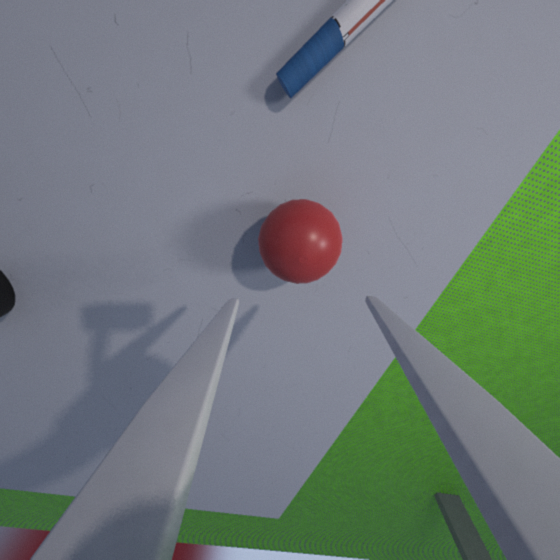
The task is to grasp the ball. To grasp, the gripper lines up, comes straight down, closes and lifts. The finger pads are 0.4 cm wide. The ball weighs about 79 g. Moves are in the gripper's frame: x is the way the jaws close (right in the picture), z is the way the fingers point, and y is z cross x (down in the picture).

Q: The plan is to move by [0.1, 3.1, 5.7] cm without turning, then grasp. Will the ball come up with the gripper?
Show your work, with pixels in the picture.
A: Open fingertips: [255, 293] and [337, 292]
Their height above the table: 4.4 cm
Way in: clear.
Between the pads: nothing. They close 0.7 cm to the side of it.
Answer: No

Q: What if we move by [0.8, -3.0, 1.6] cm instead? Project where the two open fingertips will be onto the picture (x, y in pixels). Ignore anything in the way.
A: [252, 236] and [379, 233]

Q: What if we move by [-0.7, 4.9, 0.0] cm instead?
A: [235, 366] and [342, 364]
